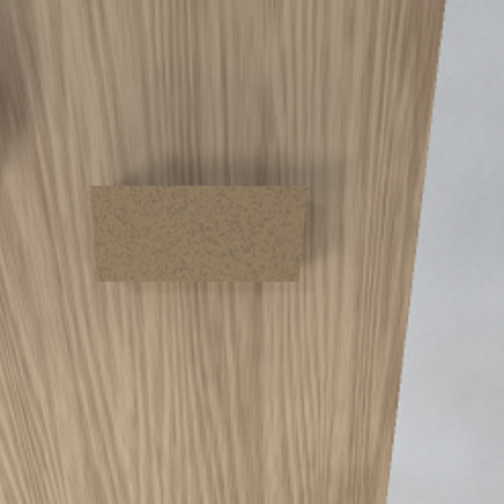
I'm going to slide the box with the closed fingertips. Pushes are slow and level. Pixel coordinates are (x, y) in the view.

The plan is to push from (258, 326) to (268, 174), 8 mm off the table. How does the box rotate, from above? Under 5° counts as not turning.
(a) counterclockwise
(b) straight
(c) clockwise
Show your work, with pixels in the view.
In the view, it goes mostly up.
The center of mass is at (197, 234).
The push's line passes right of the center of mass.
Pushing up, right of the center of mass, turns it counterclockwise.
Answer: a
